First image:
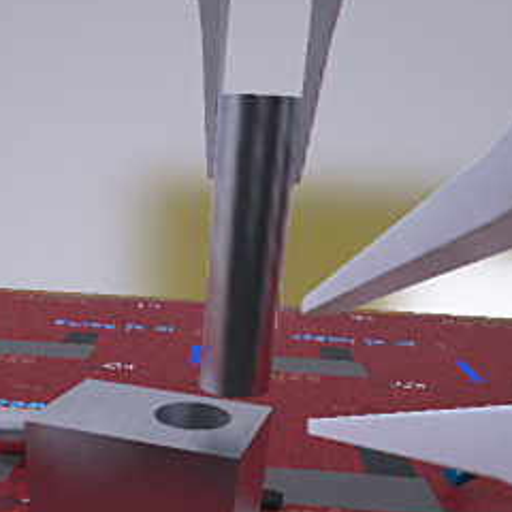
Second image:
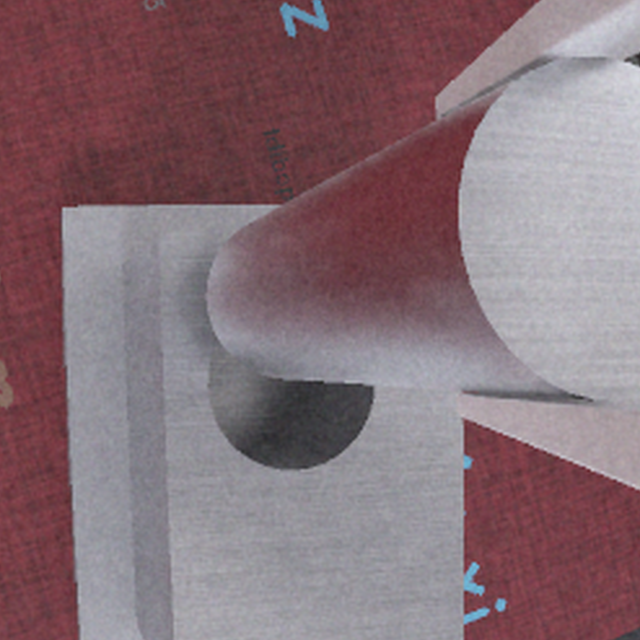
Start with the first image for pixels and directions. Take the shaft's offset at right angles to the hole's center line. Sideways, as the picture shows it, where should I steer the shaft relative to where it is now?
Further left

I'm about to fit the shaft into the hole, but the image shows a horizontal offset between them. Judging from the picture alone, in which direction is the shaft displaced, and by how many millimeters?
Right, 16.8 mm.

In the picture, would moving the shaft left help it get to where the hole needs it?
Yes
